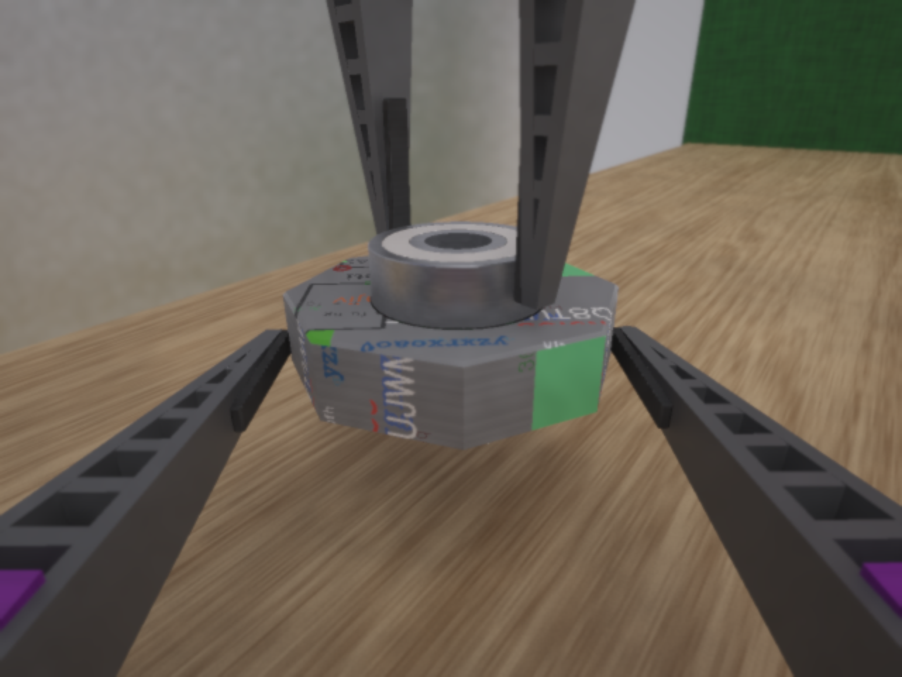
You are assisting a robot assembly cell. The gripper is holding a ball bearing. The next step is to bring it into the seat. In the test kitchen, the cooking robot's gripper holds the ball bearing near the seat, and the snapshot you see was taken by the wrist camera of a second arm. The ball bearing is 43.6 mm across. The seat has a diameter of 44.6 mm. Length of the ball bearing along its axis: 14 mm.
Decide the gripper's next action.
It's lined up and straight, so guide it straight in.
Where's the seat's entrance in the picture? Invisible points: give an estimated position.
(458, 295)
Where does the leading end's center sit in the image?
(458, 294)
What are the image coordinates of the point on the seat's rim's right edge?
(546, 295)
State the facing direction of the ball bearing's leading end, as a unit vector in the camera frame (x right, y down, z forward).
[0.01, 0.91, 0.40]
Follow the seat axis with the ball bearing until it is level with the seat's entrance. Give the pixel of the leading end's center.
(458, 295)
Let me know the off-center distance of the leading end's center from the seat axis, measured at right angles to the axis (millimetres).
0.0
